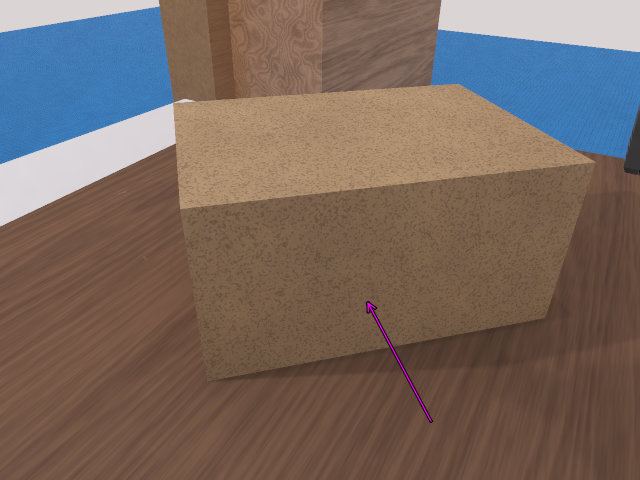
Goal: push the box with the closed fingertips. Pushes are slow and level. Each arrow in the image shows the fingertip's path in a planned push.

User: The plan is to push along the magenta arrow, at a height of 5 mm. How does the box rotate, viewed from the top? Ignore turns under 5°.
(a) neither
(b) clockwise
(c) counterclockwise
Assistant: a

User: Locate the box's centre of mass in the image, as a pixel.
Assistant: (353, 207)
